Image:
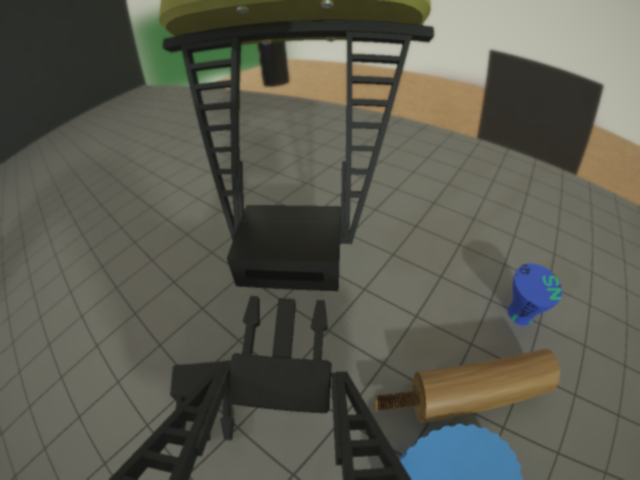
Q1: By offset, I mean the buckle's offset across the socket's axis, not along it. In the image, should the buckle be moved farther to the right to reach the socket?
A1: No

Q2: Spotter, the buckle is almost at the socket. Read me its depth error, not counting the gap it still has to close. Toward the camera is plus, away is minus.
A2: +1.5 mm

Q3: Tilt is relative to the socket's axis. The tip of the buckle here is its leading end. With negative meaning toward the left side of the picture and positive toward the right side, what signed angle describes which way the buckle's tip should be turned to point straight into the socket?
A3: +3.0°

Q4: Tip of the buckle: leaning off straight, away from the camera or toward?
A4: Toward

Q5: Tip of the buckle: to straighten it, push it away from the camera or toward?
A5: Away
